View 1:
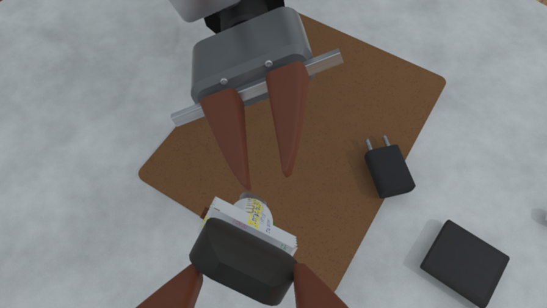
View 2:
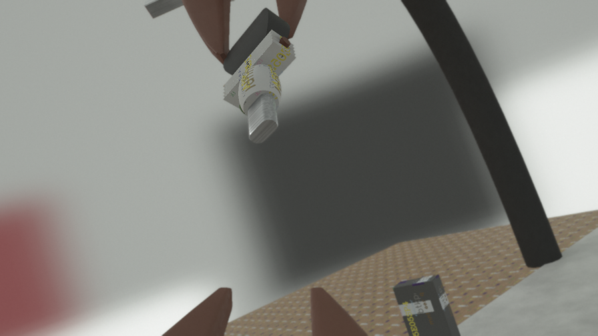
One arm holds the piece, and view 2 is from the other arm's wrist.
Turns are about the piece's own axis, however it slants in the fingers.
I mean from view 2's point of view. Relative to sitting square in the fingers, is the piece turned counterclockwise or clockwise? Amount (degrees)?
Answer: 28° counterclockwise
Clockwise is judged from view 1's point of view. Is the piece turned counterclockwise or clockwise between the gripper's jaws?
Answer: clockwise
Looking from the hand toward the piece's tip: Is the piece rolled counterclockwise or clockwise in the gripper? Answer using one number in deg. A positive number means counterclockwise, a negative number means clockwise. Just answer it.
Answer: -28
